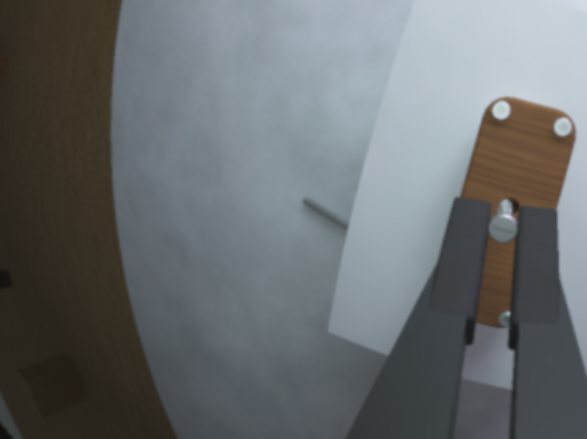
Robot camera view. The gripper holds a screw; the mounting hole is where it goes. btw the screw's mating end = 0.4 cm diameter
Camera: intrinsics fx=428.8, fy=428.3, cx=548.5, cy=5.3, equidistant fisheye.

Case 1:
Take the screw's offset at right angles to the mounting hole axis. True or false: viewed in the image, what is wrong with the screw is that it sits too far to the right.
False
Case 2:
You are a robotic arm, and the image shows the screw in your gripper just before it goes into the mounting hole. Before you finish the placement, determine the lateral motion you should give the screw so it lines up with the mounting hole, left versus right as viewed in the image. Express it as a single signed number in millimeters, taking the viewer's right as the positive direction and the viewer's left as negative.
+1.5 mm
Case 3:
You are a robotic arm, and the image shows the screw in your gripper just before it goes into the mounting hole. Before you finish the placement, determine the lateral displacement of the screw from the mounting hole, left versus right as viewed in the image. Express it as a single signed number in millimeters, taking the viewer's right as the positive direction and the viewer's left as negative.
-1.5 mm
